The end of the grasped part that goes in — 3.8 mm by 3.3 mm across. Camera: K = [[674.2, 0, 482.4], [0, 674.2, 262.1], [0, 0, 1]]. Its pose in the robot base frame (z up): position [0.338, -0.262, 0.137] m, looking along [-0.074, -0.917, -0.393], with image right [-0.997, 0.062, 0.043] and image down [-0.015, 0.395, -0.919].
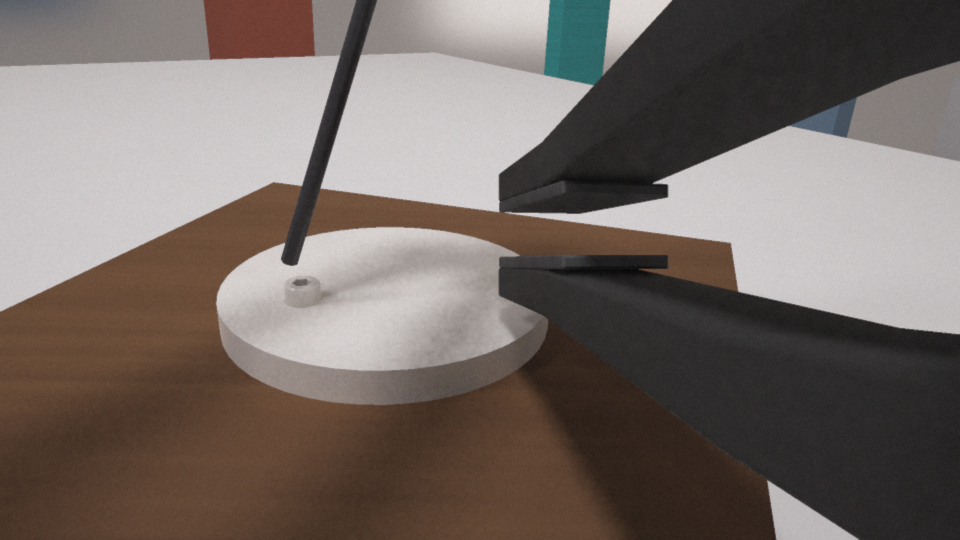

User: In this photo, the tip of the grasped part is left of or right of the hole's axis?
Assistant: Left

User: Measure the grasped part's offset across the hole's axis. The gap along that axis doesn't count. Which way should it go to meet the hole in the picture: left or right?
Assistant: Right

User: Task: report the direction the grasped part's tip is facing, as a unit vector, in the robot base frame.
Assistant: [0.31, 0.07, -0.95]

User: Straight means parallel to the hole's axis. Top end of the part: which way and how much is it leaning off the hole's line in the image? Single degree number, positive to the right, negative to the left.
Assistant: 19°

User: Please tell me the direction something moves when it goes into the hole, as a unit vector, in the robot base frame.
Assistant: [0.00, 0.00, -1.00]

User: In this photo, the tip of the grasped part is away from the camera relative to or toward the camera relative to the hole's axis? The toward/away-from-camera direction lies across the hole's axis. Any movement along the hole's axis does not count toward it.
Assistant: Toward

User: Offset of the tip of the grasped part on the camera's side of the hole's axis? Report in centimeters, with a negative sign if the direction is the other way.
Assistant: 0.34

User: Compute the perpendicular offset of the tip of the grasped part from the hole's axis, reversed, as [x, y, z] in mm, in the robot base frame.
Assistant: [-1.7, -3.9, 0.0]

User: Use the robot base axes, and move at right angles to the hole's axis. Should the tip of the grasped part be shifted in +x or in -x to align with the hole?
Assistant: -x

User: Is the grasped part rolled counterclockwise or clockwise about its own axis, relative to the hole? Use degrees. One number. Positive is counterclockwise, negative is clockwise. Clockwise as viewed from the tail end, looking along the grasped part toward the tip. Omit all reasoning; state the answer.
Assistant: -13
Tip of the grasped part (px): (288, 263)
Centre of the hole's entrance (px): (301, 281)
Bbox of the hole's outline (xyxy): [292, 278, 311, 285]
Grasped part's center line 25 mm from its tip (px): (321, 154)
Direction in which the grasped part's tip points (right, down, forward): [-0.35, 0.89, 0.28]
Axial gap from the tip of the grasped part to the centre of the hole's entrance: 0.63 cm
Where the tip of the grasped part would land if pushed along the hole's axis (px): (290, 289)
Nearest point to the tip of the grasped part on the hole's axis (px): (300, 256)
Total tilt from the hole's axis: 19°
